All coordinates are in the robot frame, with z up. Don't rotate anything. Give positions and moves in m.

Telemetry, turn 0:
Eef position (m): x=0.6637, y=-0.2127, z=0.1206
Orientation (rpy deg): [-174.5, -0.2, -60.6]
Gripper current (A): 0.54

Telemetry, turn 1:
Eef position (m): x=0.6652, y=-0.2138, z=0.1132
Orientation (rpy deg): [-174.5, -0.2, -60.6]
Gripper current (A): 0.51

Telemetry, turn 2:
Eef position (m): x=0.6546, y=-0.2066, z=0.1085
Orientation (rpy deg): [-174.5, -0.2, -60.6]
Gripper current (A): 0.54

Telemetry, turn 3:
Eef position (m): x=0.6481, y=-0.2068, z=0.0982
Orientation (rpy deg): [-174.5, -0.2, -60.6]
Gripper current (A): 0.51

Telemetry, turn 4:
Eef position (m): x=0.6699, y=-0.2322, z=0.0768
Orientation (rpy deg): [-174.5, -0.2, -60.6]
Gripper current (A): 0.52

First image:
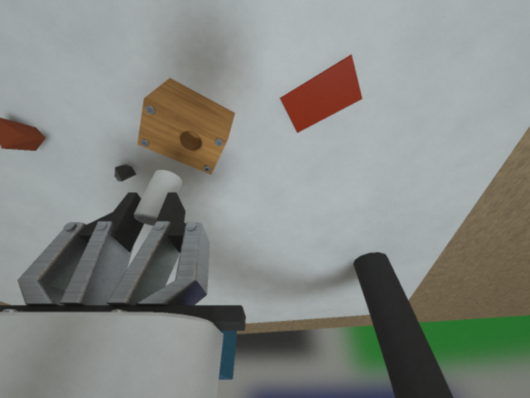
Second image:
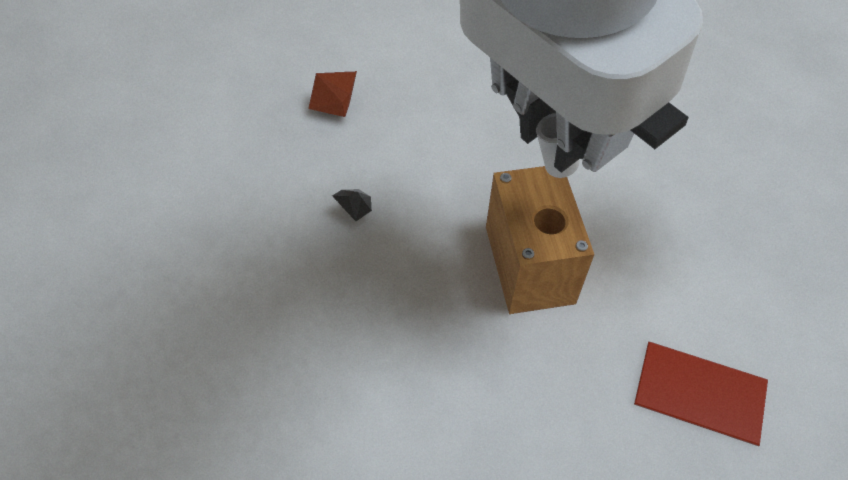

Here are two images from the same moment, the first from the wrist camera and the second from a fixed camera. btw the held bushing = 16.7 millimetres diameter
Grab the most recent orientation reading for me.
[-174.5, -0.2, -60.6]
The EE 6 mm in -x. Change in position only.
x=-0.0060, y=0.0000, z=0.0000
